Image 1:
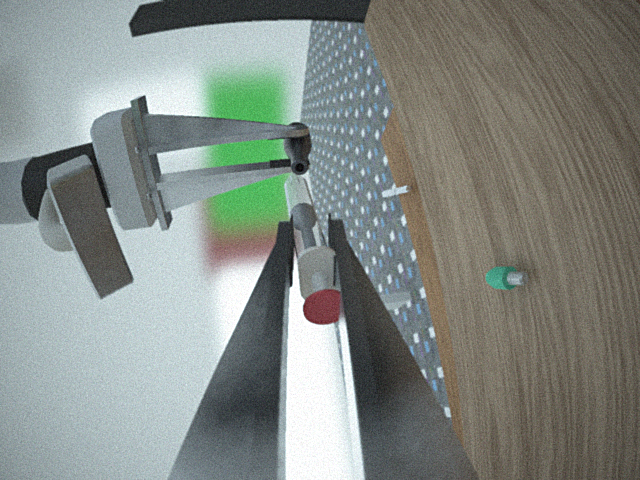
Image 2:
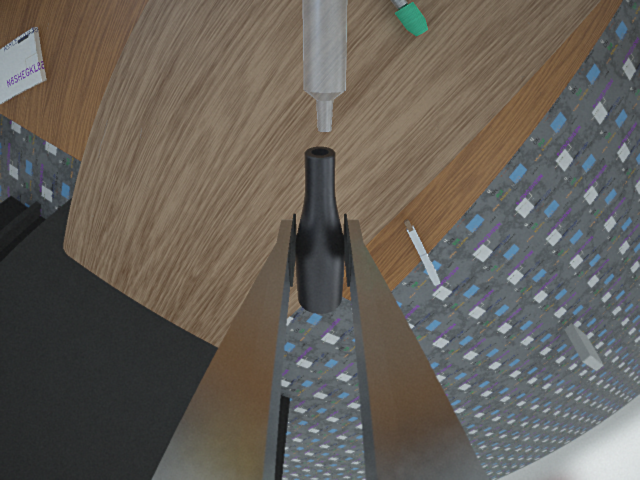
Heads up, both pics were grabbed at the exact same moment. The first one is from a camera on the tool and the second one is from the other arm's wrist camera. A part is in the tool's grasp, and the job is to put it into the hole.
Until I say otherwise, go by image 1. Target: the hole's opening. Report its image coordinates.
(299, 167)
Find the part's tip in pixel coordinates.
(293, 176)
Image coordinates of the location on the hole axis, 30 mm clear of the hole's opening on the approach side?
(301, 190)
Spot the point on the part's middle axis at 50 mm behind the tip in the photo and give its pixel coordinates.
(304, 222)
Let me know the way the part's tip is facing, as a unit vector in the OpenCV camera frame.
[-0.16, -0.56, 0.81]
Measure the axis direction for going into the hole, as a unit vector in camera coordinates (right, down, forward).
[-0.09, -0.57, 0.82]
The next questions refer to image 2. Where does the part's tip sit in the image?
(324, 130)
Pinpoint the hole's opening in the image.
(320, 152)
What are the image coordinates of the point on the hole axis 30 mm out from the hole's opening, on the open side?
(320, 59)
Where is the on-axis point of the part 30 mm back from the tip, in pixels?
(324, 30)
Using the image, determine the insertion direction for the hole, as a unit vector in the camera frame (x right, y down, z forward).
[0.00, 0.78, 0.63]
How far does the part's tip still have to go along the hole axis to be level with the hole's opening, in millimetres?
8.9 mm
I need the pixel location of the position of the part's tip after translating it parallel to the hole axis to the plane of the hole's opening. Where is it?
(324, 156)
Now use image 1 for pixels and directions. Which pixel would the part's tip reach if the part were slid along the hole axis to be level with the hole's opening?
(293, 170)
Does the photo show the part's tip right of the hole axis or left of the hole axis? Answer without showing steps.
Left
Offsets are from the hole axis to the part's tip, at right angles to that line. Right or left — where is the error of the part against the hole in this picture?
Left
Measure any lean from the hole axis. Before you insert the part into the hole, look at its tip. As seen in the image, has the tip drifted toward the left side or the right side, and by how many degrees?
The left side, 4 degrees
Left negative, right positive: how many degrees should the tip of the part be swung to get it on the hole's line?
4°
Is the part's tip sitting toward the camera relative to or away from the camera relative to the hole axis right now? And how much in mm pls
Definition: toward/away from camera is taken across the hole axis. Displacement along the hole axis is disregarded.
Away, 1.3 mm
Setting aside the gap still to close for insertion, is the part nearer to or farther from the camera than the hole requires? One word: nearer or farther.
farther
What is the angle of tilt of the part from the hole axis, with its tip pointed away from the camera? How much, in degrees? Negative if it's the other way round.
0
